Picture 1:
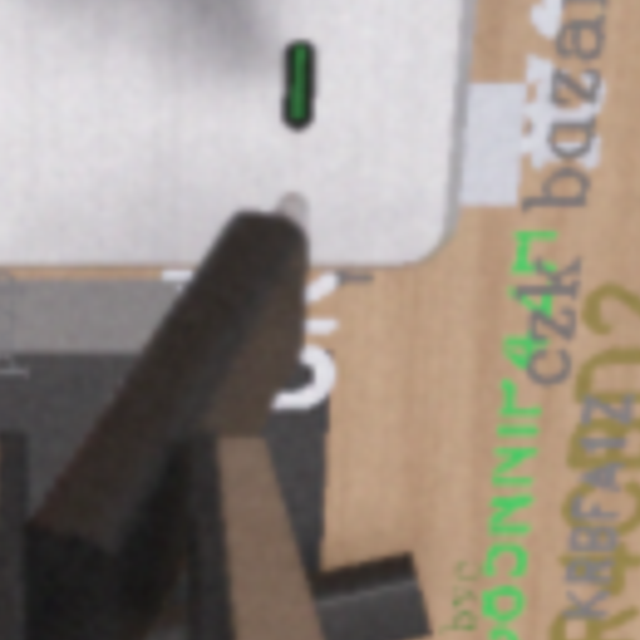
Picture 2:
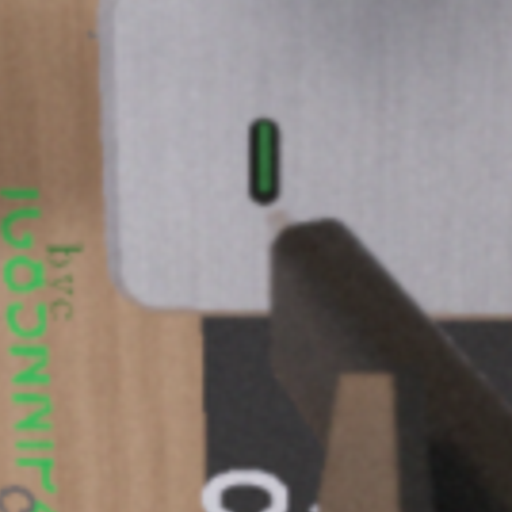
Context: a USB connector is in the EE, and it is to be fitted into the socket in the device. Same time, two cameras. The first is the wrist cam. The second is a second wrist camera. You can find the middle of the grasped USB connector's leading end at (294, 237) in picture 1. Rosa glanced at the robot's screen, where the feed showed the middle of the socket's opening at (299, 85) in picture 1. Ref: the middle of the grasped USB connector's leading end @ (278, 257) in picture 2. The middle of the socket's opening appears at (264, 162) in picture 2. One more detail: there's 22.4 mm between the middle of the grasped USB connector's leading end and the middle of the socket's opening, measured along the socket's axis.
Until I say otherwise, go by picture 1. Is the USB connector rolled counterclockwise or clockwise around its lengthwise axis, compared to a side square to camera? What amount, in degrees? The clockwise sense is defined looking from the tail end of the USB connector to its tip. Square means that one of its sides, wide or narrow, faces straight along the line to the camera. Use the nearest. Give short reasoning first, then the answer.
Across its tip, its midline runs from (279, 234) to (310, 240)
Square to the camera, that would run from (280, 229) to (308, 246)
So it's rolled about 24° counterclockwise
Answer: 24° counterclockwise
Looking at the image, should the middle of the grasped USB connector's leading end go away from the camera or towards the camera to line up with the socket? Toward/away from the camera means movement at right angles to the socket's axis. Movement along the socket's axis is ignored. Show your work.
Picture 1: tip at (294, 237), socket at (299, 85)
Picture 2: tip at (278, 257), socket at (264, 162)
Let g be the gap along the axis, d the offset away from picture 1's camera, and s the offset to the right in picture 1
s ≈ -2.6 mm
In picture 1 it looks 11.2 mm out along the axis: 0.42 g + 0.91 d + 0.01 s = 11.2
In picture 2 it looks 7.1 mm out along the axis: 0.43 g - 0.86 d + 0.27 s = 7.1
Solving: g = 22.3 mm, d = 2.1 mm
Answer: Towards
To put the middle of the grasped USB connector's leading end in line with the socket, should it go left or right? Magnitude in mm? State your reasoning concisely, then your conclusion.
Tip at (294, 237), socket at (299, 85)
Gap along the axis ≈ 22.4 mm
Pushed straight in, it lands at (273, 113)
Its miss has a component of 30.4 px left
Scale that way ≈ 11.8 px/mm
Offset = 30.4 / 11.8 = 2.6 mm
Answer: 2.6 mm right
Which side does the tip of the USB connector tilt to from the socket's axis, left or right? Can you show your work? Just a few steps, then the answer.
Tip at (294, 237)
30 mm back along its center line: (162, 458)
If it were straight, that would be at (332, 459)
The difference has a component of 168.4 px left
At about 15.53 px/mm, that's 168.4 / 15.53 = 10.8 mm
Its tail end leans asin(10.8 / 30) = 21° that way, so its tip points right
Answer: Right
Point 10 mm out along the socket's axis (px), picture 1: (309, 136)
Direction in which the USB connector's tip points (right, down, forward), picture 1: [0.34, -0.44, 0.83]
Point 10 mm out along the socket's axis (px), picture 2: (258, 213)
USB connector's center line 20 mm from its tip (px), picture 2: (376, 383)
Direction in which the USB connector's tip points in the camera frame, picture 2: [-0.33, -0.25, 0.91]
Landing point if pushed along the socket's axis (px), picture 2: (287, 135)
